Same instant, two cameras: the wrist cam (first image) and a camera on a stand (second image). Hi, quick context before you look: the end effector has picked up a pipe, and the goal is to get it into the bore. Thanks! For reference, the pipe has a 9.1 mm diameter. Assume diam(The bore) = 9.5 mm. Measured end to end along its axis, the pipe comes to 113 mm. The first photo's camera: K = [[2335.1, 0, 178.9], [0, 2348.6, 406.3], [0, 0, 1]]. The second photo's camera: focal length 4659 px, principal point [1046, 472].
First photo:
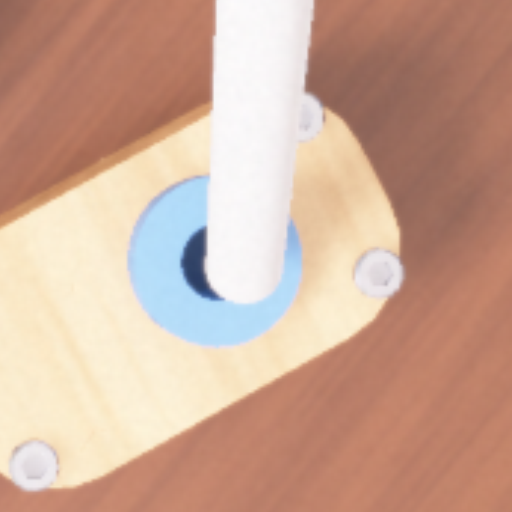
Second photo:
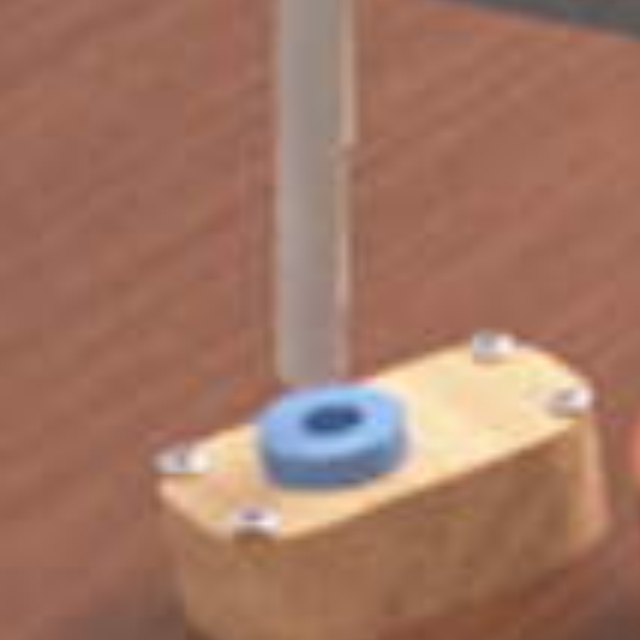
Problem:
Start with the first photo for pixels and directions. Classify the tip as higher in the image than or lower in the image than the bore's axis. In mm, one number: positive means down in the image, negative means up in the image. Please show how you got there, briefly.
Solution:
Tip at [244, 267], bore at [219, 262]
Gap along the axis ≈ 8.9 mm
Pushed straight in, it lands at [230, 263]
Its miss has a component of 1.5 px down in the image
Scale that way ≈ 8.23 px/mm
Offset = 1.5 / 8.23 = 0.2 mm
So: 0.2
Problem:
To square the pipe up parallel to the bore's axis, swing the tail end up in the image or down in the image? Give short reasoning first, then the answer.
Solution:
Tip at [244, 267]
50 mm back along its center line: [260, 61]
If it were straight, that would be at [343, 296]
The difference has a component of 234.4 px up in the image
At about 10.3 px/mm, that's 234.4 / 10.3 = 22.8 mm
Its tail end leans asin(22.8 / 50) = 27° that way, so its tip points down in the image
So: down
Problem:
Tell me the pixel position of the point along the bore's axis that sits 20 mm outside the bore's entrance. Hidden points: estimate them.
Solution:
[251, 271]
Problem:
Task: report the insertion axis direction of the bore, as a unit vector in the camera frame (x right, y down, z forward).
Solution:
[-0.17, -0.11, 0.98]
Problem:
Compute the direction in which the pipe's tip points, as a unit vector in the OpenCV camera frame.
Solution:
[-0.01, 0.35, 0.94]
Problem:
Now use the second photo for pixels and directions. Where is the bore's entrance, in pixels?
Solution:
[330, 420]
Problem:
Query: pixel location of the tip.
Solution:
[310, 364]
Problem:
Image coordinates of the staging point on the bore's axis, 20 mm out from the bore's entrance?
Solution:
[308, 292]
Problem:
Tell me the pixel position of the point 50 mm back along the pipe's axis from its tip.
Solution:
[312, 139]
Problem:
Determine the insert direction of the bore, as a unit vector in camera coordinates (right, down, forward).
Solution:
[0.08, 0.87, 0.49]
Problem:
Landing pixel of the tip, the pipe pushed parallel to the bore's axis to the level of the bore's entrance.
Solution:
[320, 421]
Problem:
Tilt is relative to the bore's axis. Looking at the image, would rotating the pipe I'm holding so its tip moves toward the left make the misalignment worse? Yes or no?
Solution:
Yes
